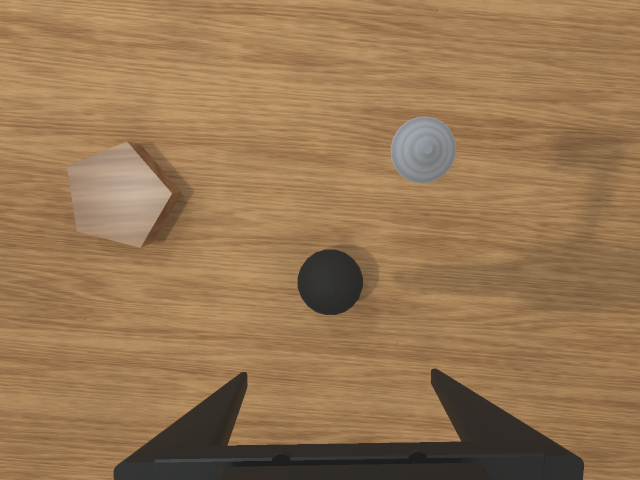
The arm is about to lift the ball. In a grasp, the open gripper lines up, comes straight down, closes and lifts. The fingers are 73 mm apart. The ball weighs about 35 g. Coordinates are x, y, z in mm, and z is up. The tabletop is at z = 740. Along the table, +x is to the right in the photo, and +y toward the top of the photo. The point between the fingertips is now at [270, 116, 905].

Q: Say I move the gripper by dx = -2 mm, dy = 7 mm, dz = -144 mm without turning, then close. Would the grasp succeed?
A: Yes

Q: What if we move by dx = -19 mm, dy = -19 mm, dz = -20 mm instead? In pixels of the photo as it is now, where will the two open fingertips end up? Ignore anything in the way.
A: [213, 397] and [374, 394]

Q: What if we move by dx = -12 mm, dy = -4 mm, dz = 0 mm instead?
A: [216, 388] and [399, 385]

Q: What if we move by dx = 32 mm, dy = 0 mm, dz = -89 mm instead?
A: [324, 307] and [444, 305]

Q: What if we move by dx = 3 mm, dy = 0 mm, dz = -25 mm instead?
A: [263, 352] and [422, 349]

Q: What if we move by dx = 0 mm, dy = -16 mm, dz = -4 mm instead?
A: [250, 411] and [426, 408]

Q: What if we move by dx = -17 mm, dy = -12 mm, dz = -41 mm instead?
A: [227, 360] and [373, 358]

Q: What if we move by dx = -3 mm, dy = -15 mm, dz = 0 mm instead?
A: [242, 413] and [423, 410]

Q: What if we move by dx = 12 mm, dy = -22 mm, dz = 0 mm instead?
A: [279, 429] and [458, 426]
